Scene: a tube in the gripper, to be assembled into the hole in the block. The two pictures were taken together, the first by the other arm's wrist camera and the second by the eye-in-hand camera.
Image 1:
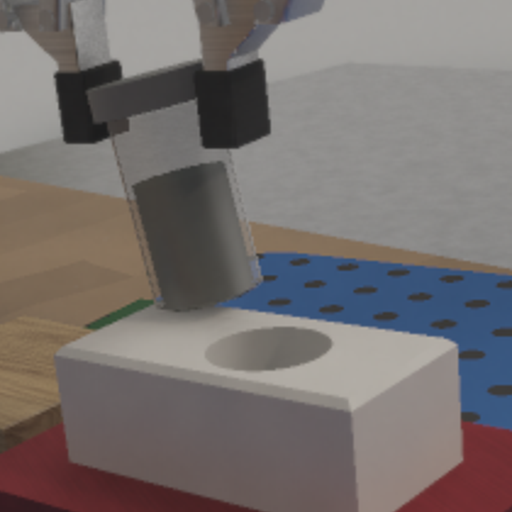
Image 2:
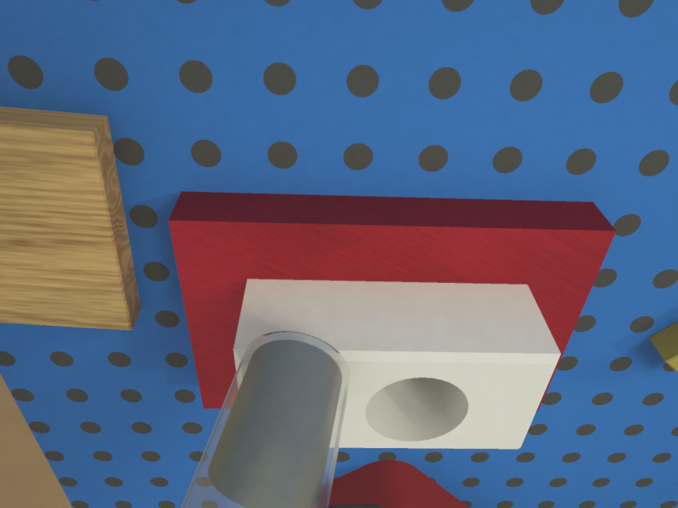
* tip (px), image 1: [209, 295]
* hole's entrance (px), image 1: [268, 348]
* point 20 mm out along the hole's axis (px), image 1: [260, 262]
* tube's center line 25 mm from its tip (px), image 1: [184, 197]
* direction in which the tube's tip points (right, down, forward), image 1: [0.26, 0.94, 0.24]
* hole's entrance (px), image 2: [416, 411]
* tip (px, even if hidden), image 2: [297, 367]
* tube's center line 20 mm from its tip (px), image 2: [276, 437]
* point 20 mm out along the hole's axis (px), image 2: [427, 479]
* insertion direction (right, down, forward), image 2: [-0.02, -0.60, 0.80]
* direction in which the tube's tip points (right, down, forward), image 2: [0.16, -0.59, 0.79]
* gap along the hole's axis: 2.3 mm
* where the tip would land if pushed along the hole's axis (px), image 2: [297, 360]
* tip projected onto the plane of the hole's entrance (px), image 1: [210, 304]
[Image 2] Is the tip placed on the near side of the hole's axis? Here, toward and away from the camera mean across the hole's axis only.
yes
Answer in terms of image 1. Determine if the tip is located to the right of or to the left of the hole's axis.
left
